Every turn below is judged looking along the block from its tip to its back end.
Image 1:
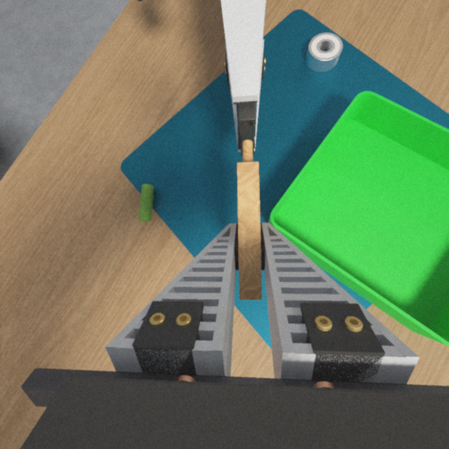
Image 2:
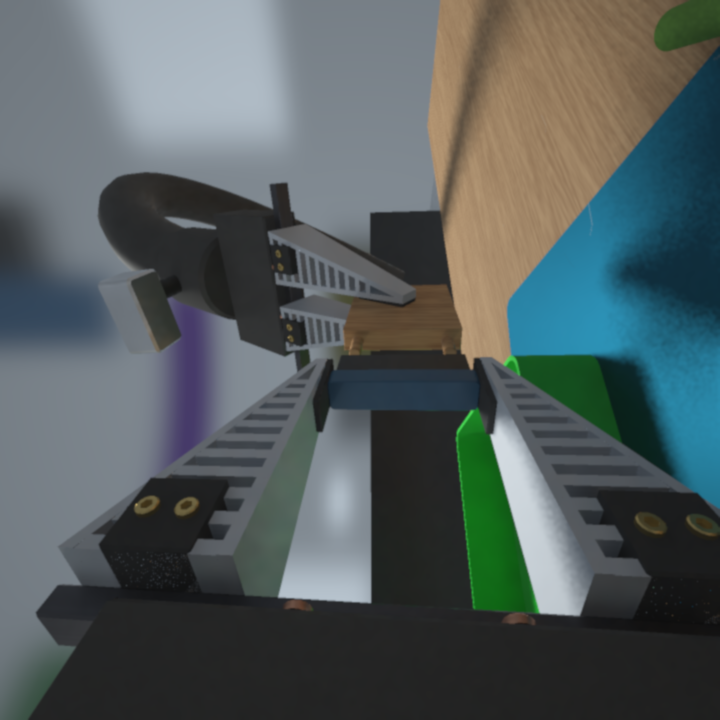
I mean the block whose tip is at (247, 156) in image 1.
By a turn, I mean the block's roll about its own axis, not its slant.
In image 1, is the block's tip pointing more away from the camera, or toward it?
Away
